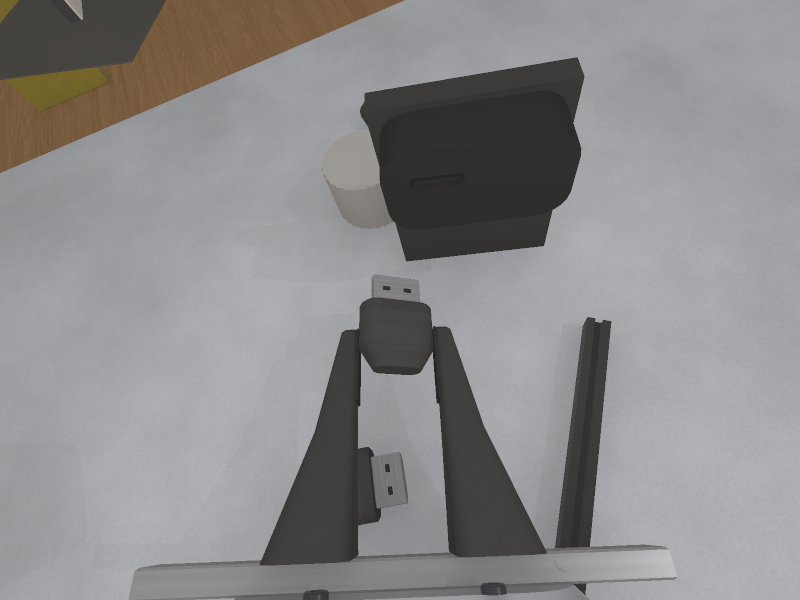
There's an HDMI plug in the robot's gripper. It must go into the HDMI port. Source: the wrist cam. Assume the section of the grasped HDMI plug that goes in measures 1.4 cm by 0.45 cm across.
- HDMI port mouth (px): (436, 182)
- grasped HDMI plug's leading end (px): (394, 280)
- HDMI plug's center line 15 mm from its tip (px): (395, 326)
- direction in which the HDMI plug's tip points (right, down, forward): [-0.04, -0.88, 0.47]
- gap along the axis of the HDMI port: 12 mm
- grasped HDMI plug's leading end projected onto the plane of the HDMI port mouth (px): (393, 247)
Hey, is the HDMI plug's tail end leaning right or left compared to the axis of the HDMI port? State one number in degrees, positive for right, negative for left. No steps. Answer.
1
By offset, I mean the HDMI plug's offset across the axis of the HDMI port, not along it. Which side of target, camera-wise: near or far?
Far.
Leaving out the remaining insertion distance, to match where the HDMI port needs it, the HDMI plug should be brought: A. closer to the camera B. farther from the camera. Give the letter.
A
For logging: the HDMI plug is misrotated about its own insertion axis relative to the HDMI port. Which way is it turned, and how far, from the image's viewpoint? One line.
clockwise 27 degrees
